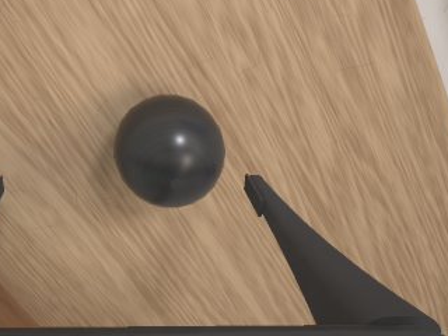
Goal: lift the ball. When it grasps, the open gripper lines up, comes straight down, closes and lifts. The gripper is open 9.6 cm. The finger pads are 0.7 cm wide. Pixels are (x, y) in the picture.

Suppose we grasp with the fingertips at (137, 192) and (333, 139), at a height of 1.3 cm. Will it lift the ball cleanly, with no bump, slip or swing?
No.
